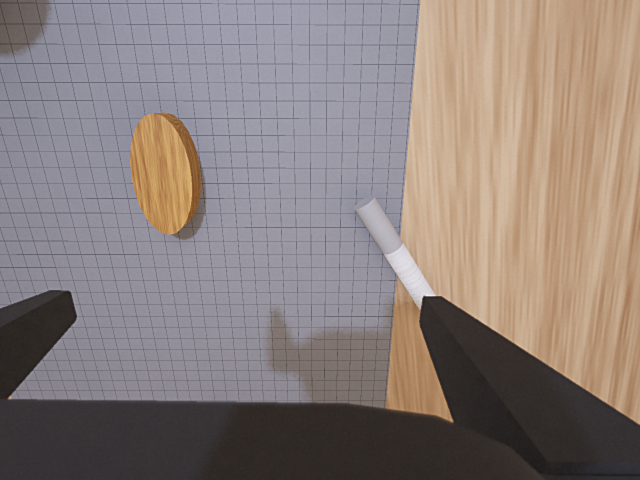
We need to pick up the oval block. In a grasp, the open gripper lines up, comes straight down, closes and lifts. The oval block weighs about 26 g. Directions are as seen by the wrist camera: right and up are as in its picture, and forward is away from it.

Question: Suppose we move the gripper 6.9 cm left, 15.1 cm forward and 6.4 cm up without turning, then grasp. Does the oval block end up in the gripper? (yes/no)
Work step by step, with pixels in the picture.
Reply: Open fingertips: (123, 169) and (257, 171)
Their height above the table: 0.5 cm
Way in: clear.
The fingers overlap it by 1.4 cm from their tips.
Width at the pads: 3.7 cm
Once gripped, the pads press on it head-on.
Weight: about 26 g
Center of mass: (167, 174), 0.2 cm horizontally from the middle of where it's gripped
The pads can hold that.
Answer: yes

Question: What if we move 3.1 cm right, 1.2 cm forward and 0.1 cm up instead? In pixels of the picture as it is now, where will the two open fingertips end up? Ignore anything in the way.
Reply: (209, 295) and (517, 299)
